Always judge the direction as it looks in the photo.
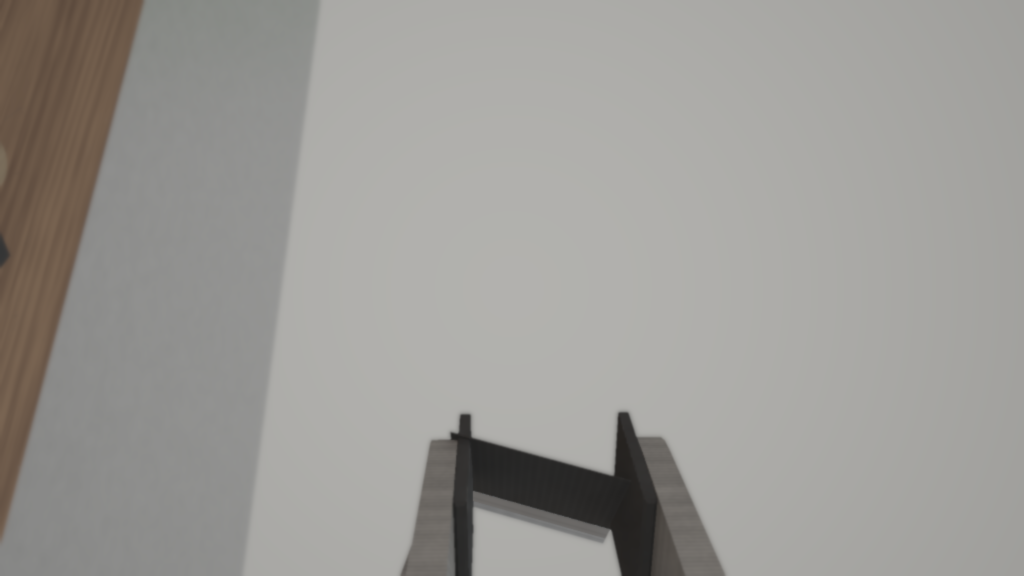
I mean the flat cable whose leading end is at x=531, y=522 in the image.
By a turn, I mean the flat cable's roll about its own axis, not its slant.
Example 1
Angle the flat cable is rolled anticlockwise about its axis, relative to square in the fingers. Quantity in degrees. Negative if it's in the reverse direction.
-16.6
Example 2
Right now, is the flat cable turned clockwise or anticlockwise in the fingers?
clockwise
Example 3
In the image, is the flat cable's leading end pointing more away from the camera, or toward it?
away
